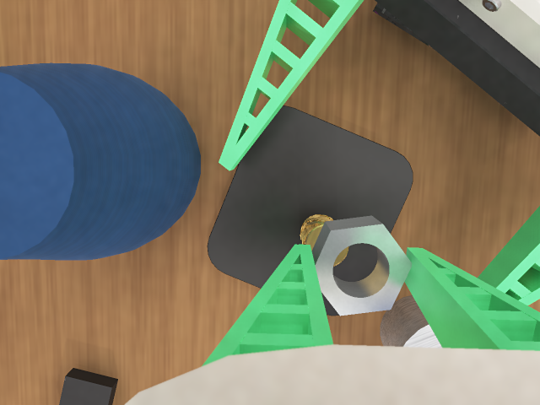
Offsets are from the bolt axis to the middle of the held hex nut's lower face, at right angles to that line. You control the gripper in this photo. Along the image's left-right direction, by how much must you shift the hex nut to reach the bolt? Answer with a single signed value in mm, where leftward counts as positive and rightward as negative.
+6.6 mm
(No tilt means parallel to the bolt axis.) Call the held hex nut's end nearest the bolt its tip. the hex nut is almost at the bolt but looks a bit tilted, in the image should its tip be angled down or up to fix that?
its tip should be angled down.
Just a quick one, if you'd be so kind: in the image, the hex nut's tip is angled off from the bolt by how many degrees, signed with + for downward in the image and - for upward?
-2.6°
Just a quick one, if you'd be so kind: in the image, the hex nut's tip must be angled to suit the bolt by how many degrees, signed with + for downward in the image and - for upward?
+2.6°
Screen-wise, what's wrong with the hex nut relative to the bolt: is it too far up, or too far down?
It's too far down on the screen.
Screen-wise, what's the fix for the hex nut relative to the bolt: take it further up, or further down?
Take it further up on the screen.
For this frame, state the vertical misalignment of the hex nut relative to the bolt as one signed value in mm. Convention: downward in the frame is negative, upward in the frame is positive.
-1.1 mm
